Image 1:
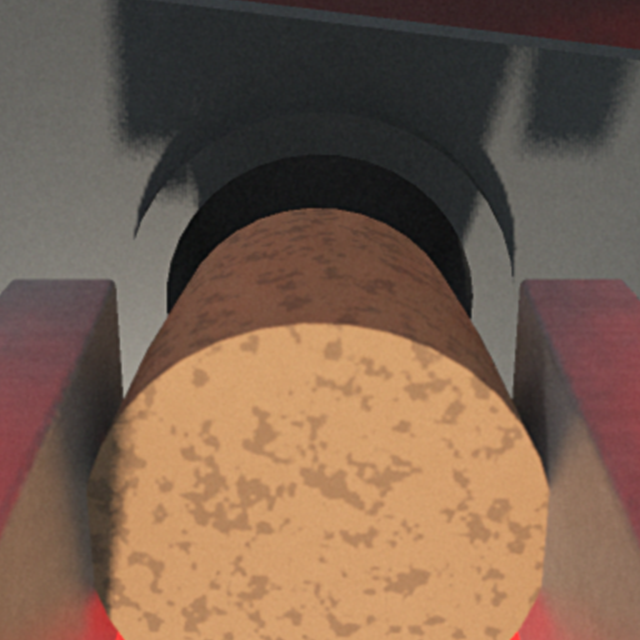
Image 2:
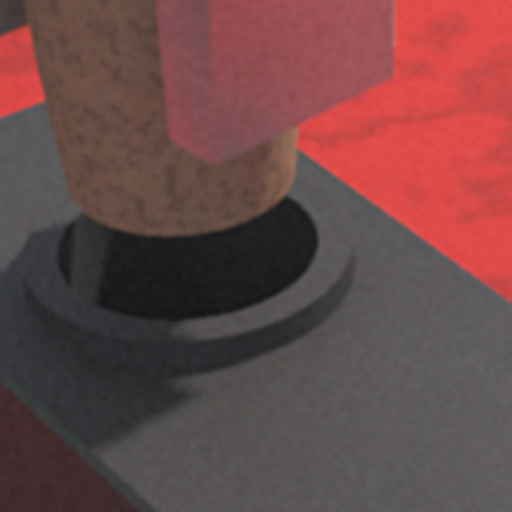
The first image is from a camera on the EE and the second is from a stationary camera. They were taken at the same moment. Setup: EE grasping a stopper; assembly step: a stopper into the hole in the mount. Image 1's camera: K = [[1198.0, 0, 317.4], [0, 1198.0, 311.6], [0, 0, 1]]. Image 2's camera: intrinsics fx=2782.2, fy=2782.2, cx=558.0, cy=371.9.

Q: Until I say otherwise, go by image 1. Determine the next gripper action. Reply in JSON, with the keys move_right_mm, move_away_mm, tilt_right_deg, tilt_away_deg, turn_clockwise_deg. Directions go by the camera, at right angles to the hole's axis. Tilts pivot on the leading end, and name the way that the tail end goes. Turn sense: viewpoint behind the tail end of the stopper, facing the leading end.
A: {"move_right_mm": 0.1, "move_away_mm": 0.0, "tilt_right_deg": 0, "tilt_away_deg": 0, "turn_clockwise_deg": 0}
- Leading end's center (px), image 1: (317, 344)
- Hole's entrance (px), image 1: (319, 303)
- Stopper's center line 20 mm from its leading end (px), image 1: (317, 496)
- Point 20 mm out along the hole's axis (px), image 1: (319, 430)
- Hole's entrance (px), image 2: (188, 245)
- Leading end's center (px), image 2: (182, 172)
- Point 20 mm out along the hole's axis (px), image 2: (168, 44)
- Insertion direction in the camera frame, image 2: [0.00, 0.81, 0.59]
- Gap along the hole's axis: 7.5 mm
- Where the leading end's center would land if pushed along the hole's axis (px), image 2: (189, 246)
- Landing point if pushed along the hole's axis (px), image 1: (317, 303)
